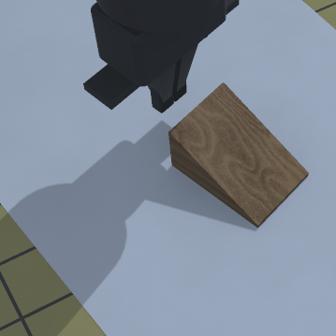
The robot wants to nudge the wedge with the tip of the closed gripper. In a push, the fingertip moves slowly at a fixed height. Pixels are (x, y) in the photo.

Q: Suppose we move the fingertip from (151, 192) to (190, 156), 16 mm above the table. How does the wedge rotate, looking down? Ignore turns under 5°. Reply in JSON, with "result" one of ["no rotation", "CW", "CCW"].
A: {"result": "CW"}
